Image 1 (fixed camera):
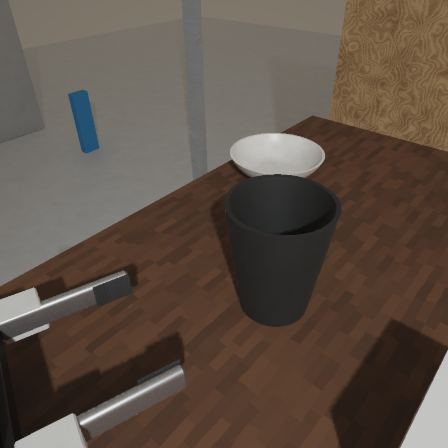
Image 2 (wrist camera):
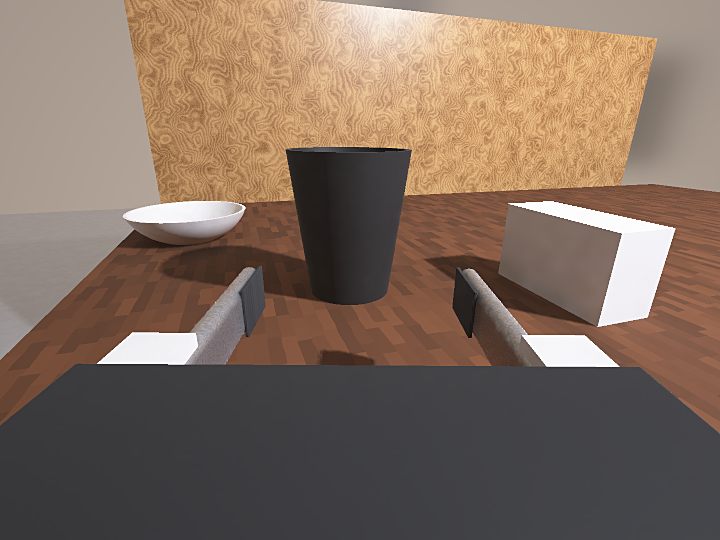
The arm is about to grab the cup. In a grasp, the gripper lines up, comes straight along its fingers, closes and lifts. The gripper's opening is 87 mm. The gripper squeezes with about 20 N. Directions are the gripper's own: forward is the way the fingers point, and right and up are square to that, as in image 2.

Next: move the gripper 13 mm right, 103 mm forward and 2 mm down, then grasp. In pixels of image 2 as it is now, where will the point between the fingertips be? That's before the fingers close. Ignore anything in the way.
(377, 233)

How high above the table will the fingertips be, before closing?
48 mm

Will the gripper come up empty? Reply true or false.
true
